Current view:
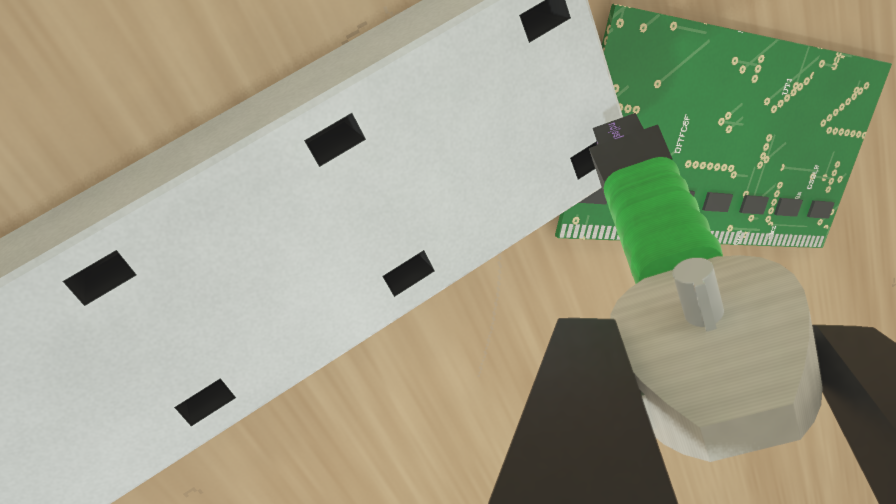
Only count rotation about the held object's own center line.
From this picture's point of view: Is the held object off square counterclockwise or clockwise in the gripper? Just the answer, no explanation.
counterclockwise
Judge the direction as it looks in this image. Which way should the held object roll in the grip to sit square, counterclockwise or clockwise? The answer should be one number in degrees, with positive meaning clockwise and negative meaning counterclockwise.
24
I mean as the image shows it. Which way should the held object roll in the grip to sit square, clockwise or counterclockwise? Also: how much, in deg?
24 degrees clockwise
